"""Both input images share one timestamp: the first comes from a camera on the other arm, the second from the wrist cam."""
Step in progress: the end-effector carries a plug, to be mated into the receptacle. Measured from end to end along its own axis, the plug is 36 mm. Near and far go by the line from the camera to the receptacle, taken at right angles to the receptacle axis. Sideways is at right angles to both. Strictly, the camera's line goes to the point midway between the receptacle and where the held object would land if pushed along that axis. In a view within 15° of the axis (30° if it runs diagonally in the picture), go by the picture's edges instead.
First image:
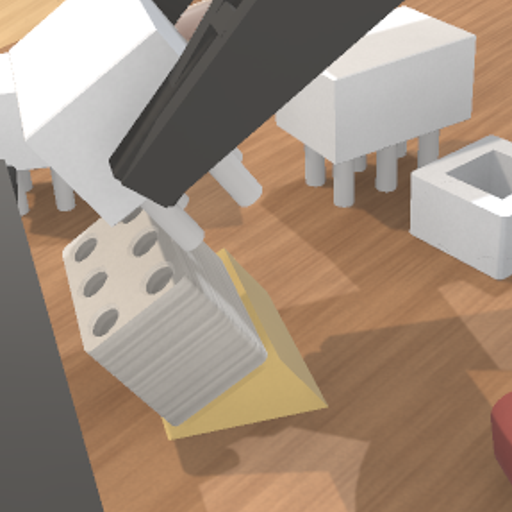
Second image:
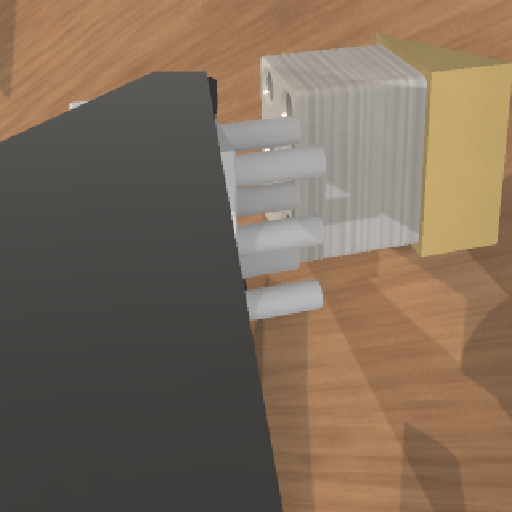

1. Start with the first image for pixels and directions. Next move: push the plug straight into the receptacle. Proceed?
No. Shift the plug 20.7 mm toward the bottom of the picture and 4.4 mm away from the viewer. Then guide it straight in.
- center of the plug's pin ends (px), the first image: (204, 184)
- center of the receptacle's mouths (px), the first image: (117, 262)
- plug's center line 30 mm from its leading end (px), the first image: (96, 66)
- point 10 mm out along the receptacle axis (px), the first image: (82, 228)
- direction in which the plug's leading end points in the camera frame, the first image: [0.64, 0.62, 0.45]
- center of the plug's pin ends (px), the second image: (306, 211)
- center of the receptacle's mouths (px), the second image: (277, 157)
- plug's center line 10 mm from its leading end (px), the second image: (248, 219)
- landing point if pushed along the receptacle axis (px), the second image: (314, 209)
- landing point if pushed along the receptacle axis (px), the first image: (208, 188)
